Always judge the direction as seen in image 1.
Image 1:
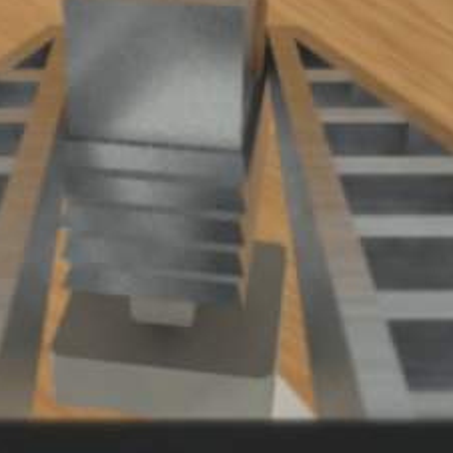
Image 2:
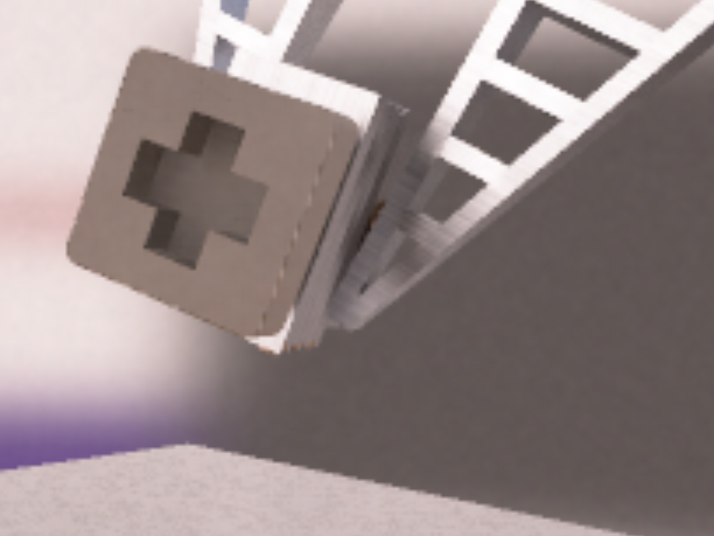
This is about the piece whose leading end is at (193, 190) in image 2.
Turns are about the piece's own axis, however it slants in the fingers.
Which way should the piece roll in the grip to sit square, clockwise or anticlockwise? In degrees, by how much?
Anticlockwise, 9.3 deg

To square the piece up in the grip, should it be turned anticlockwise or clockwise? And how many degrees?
Anticlockwise, 9.3 deg
